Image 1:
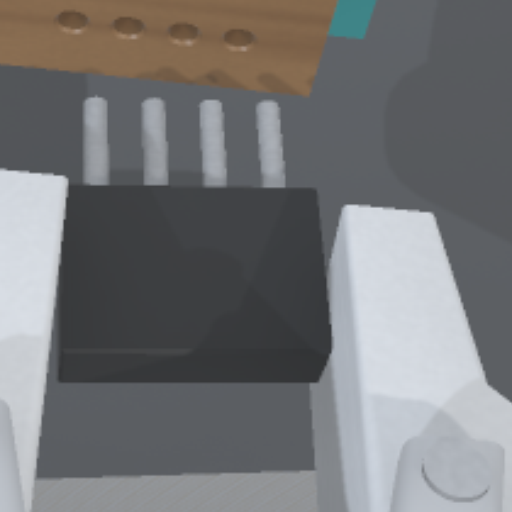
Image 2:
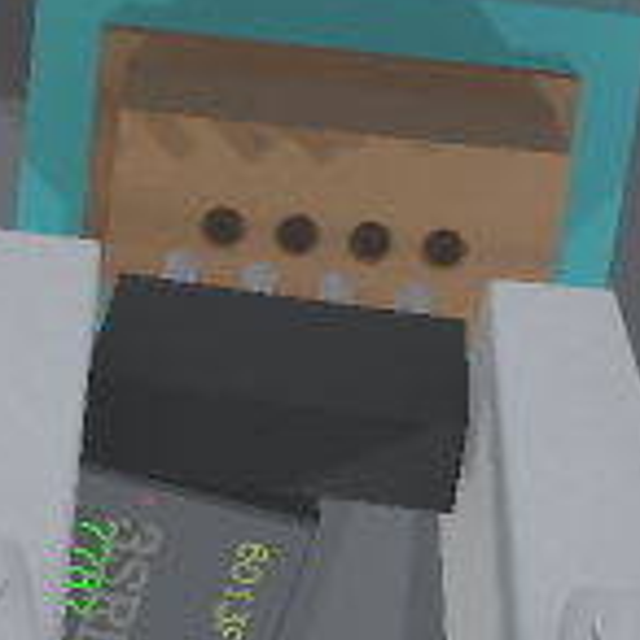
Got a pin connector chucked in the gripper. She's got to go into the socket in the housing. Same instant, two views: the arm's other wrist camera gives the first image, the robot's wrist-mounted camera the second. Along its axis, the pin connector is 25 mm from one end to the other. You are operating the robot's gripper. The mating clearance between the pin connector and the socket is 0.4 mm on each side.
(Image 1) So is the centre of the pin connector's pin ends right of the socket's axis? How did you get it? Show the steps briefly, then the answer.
Leading end at (182, 104), socket at (155, 31)
Gap along the axis ≈ 7.7 mm
Pushed straight in, it lands at (186, 34)
Its miss has a component of 30.9 px right
Scale that way ≈ 10.98 px/mm
Offset = 30.9 / 10.98 = 2.8 mm
=> Yes

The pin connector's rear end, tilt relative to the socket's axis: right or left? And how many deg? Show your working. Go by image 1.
Leading end at (182, 104)
20 mm back along its center line: (192, 314)
If it were straight, that would be at (168, 312)
The difference has a component of 23.7 px right
At about 12.4 px/mm, that's 23.7 / 12.4 = 1.9 mm
Its rear end leans asin(1.9 / 20) = 5° that way, so its leading end points left
=> Right, 5 degrees

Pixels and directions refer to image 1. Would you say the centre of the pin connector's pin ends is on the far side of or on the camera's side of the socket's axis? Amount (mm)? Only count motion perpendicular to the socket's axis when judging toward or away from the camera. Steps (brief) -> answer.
Image 1: leading end at (182, 104), socket at (155, 31)
Image 2: leading end at (297, 280), socket at (334, 238)
Let g be the gap along the axis, d the offset away from image 1's camera, and s the offset to the right in image 1
s ≈ 2.8 mm
In image 1 it looks 6.3 mm out along the axis: 0.81 g + 0.59 d - 0.01 s = 6.3
In image 2 it looks 2.4 mm out along the axis: 0.39 g - 0.91 d - 0.17 s = 2.4
Solving: g = 7.7 mm, d = 0.1 mm
=> Far side, 0.1 mm

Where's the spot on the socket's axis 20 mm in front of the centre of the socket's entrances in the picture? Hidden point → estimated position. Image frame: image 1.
(140, 225)

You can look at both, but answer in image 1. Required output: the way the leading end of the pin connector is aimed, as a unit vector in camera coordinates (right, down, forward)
[-0.06, -0.78, 0.62]

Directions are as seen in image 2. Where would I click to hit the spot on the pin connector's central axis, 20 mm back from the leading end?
(276, 410)

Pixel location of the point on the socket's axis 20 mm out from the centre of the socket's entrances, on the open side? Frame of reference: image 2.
(350, 363)

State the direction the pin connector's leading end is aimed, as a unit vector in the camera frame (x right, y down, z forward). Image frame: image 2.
[0.05, -0.23, 0.97]

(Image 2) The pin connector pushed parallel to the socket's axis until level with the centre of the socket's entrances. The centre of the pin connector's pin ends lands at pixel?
(293, 235)
